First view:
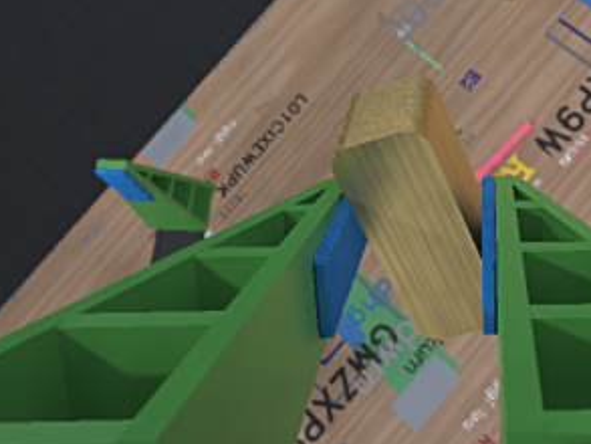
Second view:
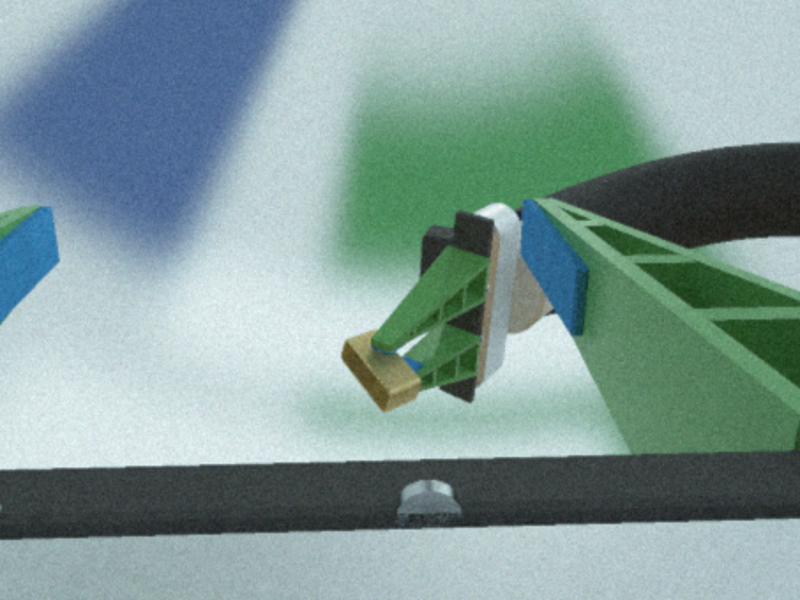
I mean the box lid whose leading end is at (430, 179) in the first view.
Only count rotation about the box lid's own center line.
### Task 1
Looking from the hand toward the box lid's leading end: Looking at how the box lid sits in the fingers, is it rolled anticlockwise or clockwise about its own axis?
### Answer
Anticlockwise

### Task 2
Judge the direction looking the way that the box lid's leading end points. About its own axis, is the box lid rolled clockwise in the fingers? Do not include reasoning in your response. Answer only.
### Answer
No

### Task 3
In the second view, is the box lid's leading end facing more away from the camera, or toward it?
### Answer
Toward

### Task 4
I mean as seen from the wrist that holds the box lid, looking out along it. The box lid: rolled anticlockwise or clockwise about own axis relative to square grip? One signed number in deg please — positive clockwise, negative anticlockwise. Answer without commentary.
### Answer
-18
